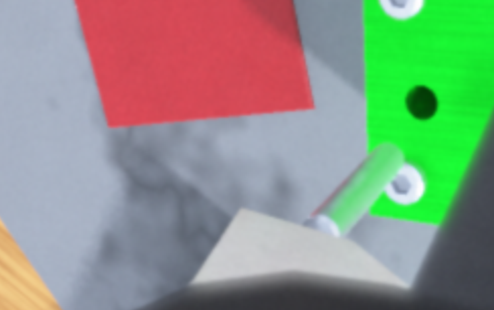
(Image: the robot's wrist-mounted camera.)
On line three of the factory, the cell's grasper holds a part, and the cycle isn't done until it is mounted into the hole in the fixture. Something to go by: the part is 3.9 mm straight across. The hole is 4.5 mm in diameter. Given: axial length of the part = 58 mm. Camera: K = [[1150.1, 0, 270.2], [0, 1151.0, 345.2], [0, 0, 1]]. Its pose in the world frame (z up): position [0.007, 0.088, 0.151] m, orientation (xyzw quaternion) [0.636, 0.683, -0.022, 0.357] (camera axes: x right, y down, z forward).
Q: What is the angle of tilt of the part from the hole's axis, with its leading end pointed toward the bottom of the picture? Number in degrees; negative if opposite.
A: 3
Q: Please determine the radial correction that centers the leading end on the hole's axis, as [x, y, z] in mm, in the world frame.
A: [-2.9, -1.6, 0.0]
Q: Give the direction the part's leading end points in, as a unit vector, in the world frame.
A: [0.04, -0.19, -0.98]
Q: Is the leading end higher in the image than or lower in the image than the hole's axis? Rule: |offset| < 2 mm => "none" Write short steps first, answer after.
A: Leading end at (388, 158), hole at (421, 102)
Gap along the axis ≈ 12.6 mm
Pushed straight in, it lands at (433, 127)
Its miss has a component of 22.1 px toward the bottom of the picture
Scale that way ≈ 7.9 px/mm
Offset = 22.1 / 7.9 = 2.8 mm
=> Lower
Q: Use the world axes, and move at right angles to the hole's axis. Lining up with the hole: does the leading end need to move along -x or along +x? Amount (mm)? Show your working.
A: Move right ≈ -1.8 mm, along [0.08, 1.00, 0.00]
Move toward the bottom of the picture ≈ -2.8 mm, along [1.00, -0.08, 0.00]
x: -1.8 × 0.08 + -2.8 × 1.0 = -2.9 mm
=> -x, 2.9 mm
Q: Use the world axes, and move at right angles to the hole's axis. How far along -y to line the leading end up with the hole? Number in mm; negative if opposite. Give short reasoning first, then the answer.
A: Move right ≈ -1.8 mm, along [0.08, 1.00, 0.00]
Move toward the bottom of the picture ≈ -2.8 mm, along [1.00, -0.08, 0.00]
y: -1.8 × 1.0 + -2.8 × -0.08 = -1.6 mm
=> 1.6
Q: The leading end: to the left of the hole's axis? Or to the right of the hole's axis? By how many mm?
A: Right, 1.8 mm
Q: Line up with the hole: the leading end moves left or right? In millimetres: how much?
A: Left, 1.8 mm
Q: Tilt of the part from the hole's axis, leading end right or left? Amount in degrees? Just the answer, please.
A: Left, 11 degrees
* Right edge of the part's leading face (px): (404, 160)
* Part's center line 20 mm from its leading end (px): (337, 215)
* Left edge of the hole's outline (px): (405, 99)
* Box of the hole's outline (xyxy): [405, 84, 438, 120]
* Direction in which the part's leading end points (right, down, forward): [0.34, -0.42, 0.84]
